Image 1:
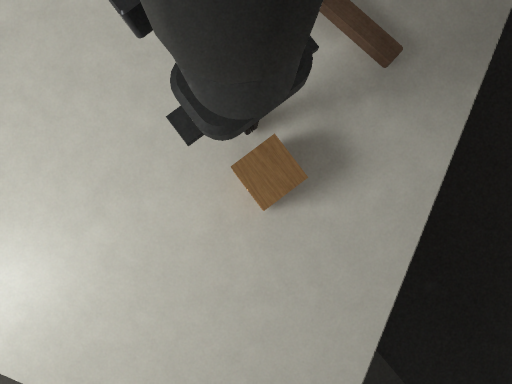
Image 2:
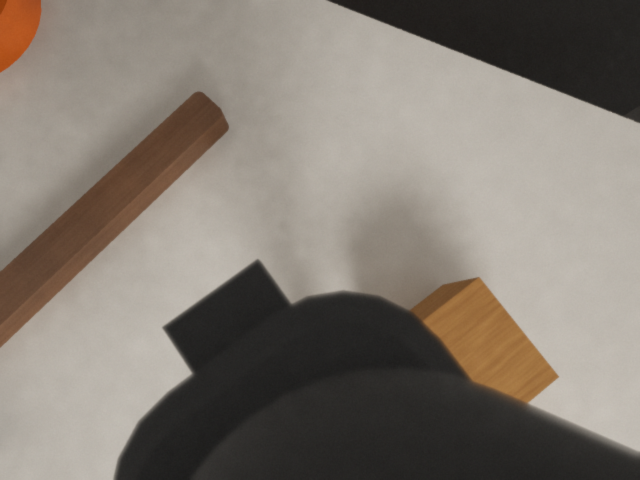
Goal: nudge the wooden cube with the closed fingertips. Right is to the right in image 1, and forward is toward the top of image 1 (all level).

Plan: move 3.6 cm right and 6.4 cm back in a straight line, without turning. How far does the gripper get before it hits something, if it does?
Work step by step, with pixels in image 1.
Path of the gripper's tip: [247, 125] to [284, 190]
Height above the table: 0.8 cm to 0.8 cm
After 2.1 cm, a finger hits the wooden cube at [271, 136].
Answer: About 2.1 cm
